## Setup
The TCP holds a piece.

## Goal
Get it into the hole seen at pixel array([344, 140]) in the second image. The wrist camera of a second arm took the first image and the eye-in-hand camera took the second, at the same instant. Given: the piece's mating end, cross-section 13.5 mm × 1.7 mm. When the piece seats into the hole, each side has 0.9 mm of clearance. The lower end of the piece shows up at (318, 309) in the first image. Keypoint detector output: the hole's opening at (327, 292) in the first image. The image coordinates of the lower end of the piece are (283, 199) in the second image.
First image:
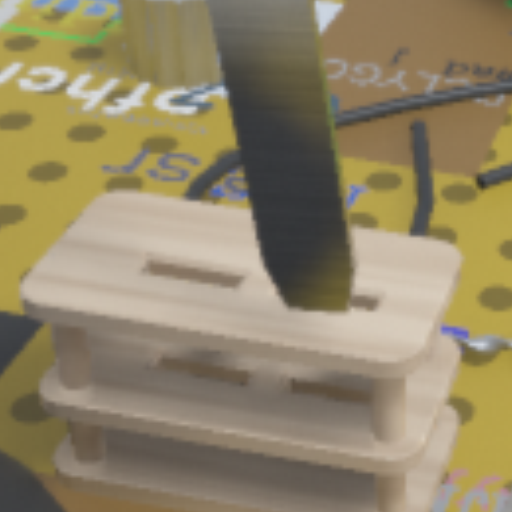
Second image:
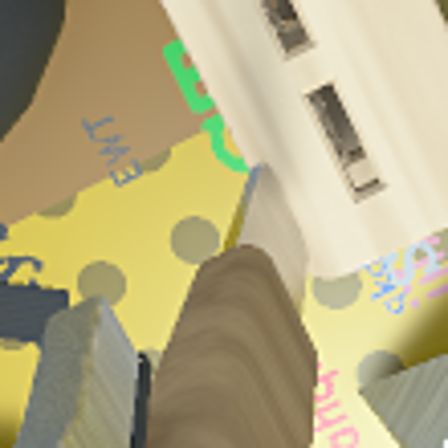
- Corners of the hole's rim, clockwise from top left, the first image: (282, 277), (379, 293), (372, 307), (274, 291)
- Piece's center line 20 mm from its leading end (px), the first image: (296, 191)
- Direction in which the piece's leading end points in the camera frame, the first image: [0.03, 0.83, 0.56]
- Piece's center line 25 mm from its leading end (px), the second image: (274, 241)
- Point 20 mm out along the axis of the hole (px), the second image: (352, 181)
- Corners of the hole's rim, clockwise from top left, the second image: (306, 95), (331, 83), (381, 184), (357, 195)
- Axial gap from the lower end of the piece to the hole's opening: 4.9 mm
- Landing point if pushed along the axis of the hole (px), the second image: (282, 189)
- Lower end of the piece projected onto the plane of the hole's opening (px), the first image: (319, 336)
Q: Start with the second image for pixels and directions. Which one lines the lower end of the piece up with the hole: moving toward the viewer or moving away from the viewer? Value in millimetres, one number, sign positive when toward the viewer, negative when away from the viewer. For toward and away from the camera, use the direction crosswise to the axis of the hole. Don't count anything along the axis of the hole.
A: 5.7
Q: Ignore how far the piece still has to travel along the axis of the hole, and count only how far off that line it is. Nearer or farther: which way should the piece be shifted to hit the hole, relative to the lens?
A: Nearer
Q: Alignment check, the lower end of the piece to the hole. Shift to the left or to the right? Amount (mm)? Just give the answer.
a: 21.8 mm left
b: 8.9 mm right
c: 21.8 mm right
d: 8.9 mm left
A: b
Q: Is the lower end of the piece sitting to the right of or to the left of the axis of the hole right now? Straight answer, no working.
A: Left
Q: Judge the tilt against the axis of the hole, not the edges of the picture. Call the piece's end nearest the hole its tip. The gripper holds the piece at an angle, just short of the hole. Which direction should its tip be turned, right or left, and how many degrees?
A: Left, 3 degrees
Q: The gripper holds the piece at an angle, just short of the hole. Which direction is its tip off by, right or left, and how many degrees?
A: Right, 3 degrees
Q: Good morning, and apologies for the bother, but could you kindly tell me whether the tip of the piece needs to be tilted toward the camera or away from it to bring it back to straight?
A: Toward
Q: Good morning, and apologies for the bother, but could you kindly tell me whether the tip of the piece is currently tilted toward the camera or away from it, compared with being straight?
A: Away
